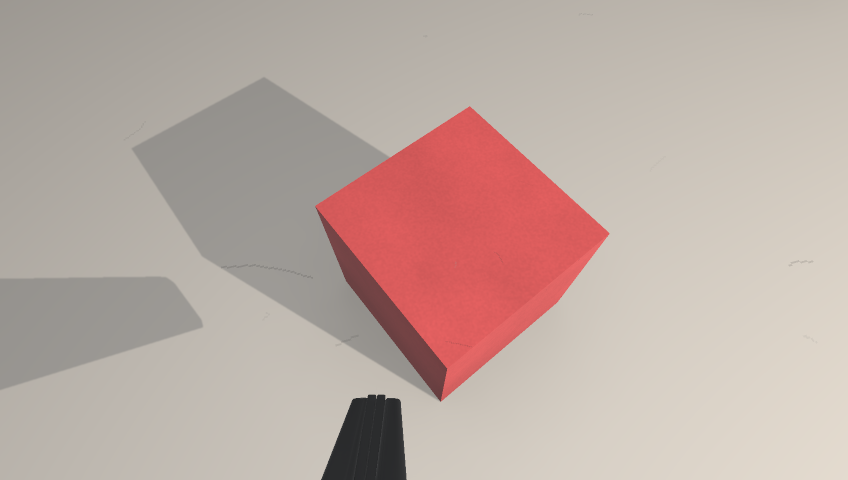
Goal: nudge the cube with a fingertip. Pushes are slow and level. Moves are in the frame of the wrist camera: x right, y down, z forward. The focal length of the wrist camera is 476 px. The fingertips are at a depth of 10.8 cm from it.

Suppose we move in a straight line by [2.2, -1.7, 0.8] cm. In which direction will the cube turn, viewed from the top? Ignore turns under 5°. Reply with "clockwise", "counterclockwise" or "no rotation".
counterclockwise

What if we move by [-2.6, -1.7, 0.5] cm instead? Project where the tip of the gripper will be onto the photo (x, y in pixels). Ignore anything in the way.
[272, 333]

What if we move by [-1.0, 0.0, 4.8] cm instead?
[362, 361]
